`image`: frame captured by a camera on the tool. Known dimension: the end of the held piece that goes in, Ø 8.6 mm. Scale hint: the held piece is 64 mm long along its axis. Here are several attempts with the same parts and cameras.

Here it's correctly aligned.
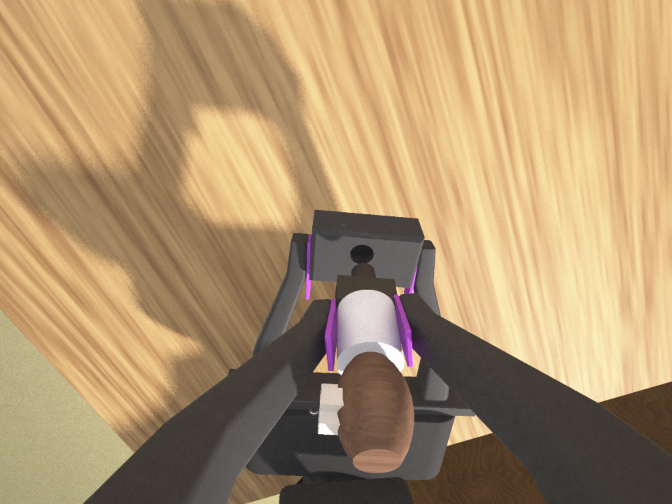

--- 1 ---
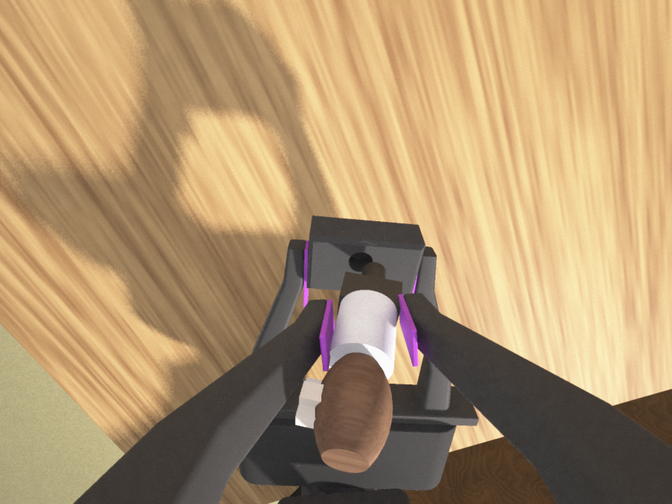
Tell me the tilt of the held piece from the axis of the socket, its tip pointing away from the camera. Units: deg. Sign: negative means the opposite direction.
-1
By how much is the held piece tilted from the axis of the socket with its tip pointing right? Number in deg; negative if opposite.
10
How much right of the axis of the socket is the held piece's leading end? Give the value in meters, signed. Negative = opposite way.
0.0046
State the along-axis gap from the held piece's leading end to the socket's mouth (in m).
0.0062 m

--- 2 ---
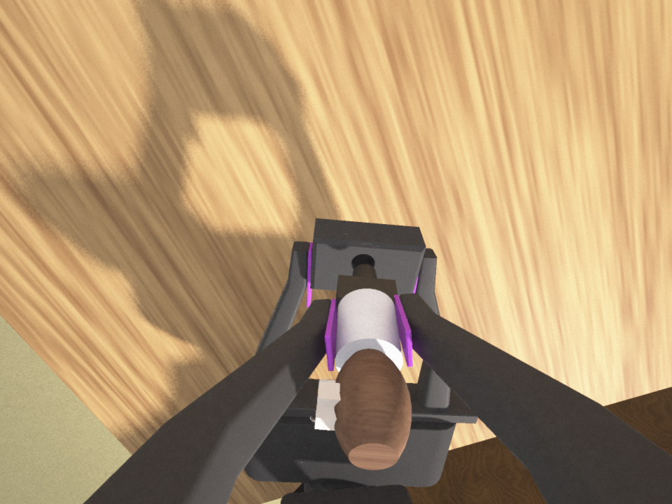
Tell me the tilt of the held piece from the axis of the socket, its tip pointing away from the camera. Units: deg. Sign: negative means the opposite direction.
2
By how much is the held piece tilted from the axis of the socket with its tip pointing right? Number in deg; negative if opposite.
1
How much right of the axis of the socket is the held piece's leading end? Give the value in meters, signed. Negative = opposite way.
0.0002
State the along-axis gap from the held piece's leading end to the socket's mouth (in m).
0.0086 m

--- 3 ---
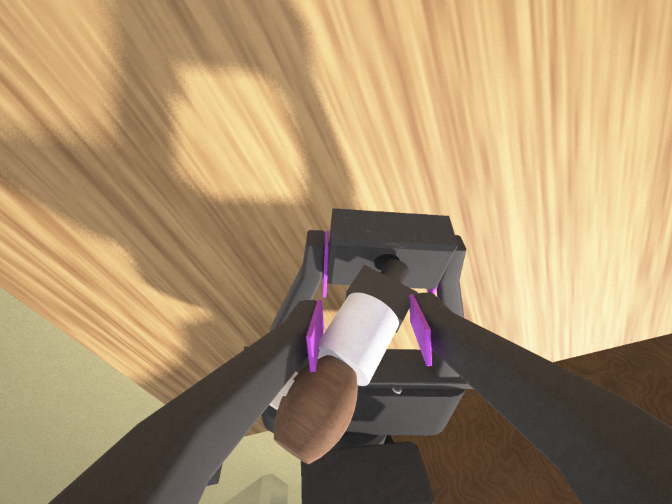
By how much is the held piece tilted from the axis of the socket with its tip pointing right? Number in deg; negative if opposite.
30
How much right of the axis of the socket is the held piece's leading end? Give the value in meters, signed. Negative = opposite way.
0.0036
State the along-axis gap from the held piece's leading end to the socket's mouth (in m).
0.0022 m

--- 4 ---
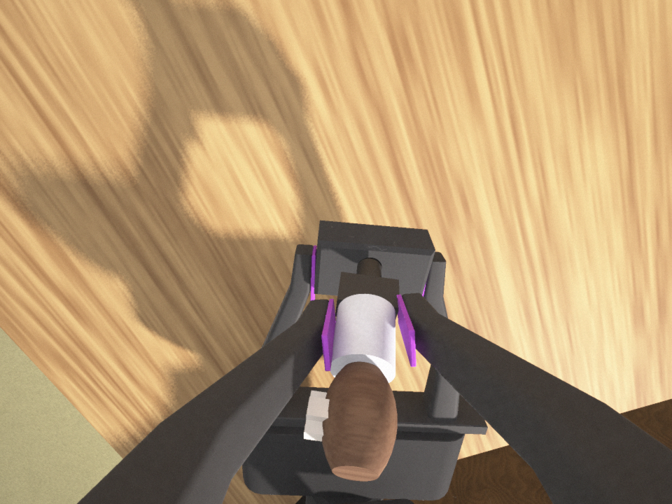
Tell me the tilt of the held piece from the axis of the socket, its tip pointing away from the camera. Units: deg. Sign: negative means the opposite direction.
-9
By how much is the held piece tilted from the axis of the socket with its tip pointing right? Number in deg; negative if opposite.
7
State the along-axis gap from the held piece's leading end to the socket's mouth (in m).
0.0037 m

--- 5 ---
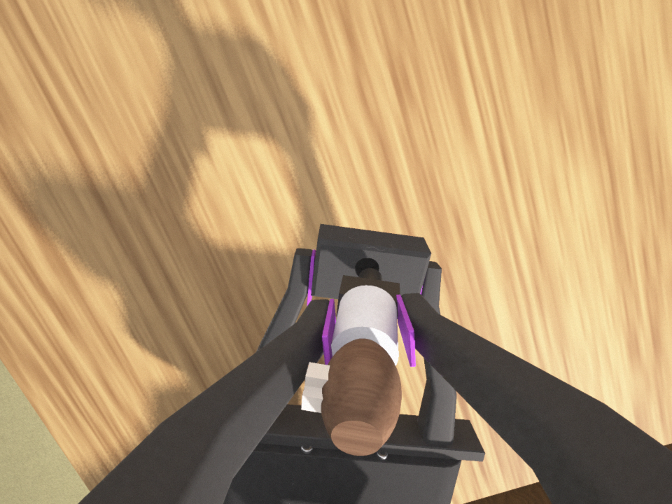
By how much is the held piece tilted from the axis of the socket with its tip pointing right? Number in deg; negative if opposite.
6
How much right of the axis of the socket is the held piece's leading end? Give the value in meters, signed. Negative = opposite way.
0.0009
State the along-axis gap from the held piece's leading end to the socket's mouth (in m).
0.0050 m

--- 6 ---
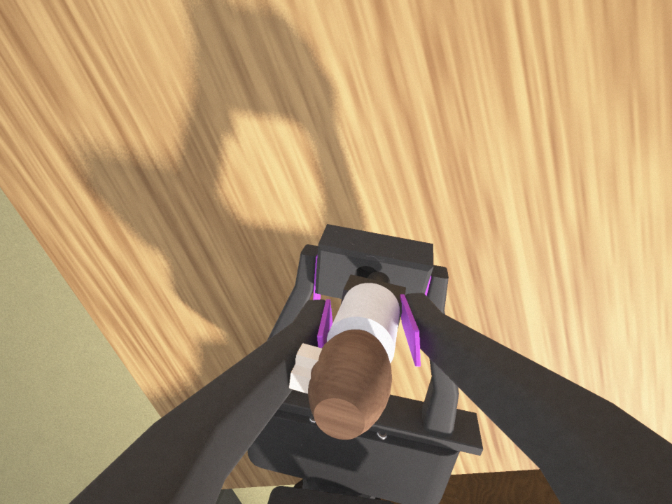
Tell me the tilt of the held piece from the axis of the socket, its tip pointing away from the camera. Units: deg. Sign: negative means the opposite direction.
14
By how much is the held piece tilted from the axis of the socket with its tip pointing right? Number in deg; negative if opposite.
3
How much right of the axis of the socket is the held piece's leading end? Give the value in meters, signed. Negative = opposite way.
0.0047
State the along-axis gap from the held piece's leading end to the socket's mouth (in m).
0.0034 m

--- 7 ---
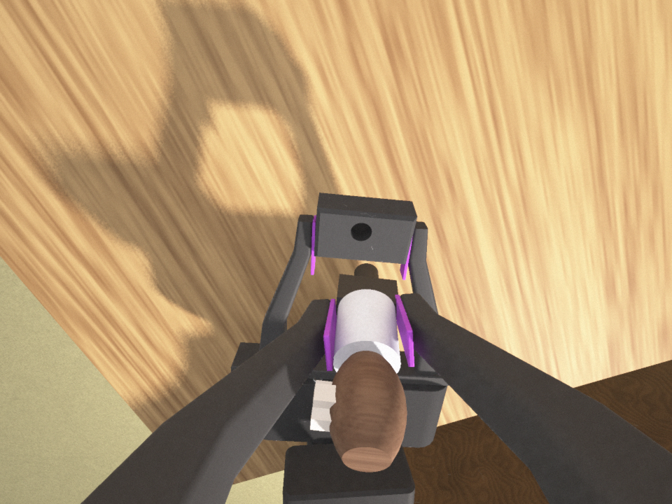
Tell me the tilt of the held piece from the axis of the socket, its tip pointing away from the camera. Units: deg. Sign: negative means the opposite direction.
1
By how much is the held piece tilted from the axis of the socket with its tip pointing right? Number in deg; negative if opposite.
2
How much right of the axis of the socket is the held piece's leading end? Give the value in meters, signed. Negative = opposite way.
0.0010
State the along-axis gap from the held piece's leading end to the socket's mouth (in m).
0.0296 m
